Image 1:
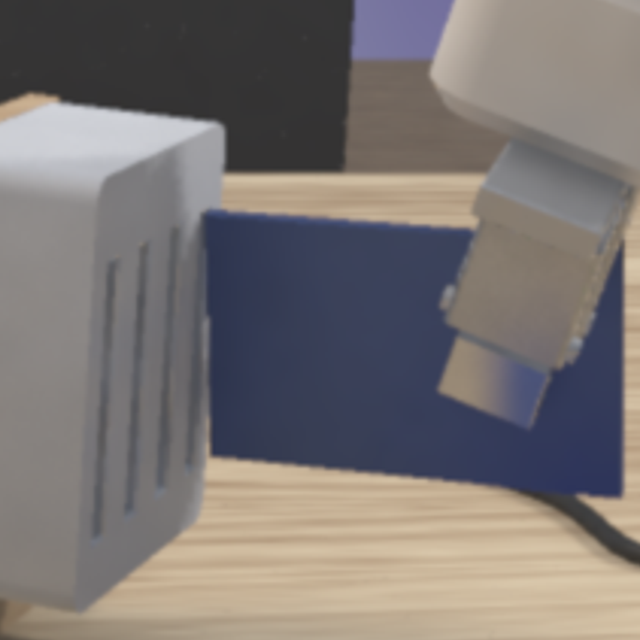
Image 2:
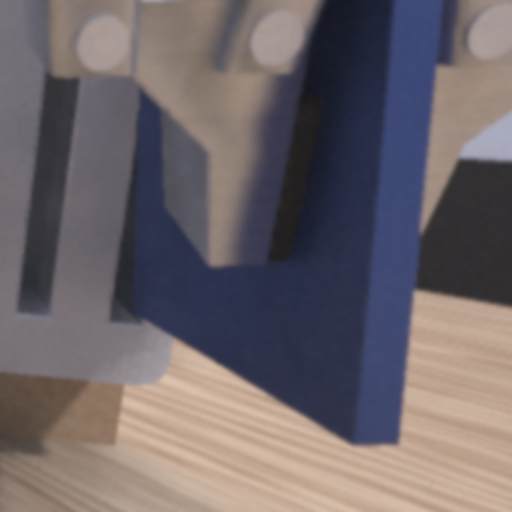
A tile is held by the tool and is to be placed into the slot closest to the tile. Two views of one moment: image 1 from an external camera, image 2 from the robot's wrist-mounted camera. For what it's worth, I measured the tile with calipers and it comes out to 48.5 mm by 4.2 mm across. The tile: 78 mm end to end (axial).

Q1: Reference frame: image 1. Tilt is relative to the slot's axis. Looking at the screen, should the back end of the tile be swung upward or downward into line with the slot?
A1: downward
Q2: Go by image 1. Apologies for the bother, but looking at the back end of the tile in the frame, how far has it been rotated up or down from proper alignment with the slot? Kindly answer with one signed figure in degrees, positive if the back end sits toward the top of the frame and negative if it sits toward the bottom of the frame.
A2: +3.5°
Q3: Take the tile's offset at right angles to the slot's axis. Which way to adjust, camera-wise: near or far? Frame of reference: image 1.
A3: Far.
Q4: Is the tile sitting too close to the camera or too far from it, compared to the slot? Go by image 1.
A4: Too close
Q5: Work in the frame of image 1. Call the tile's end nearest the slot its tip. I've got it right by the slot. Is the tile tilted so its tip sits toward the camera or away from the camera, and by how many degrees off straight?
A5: Tip toward the camera, 2.0°
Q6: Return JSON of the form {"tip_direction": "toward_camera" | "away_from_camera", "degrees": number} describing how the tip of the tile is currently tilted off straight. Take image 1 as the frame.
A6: {"tip_direction": "toward_camera", "degrees": 2.0}
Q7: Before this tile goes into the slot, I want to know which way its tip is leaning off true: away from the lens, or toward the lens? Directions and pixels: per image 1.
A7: Toward the lens
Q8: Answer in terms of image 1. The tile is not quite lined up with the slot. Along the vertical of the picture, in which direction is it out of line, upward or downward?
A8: Upward
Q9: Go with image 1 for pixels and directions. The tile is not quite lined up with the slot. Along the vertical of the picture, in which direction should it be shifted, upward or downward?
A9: Downward
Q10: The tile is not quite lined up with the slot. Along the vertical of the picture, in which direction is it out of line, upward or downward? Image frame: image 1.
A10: Upward
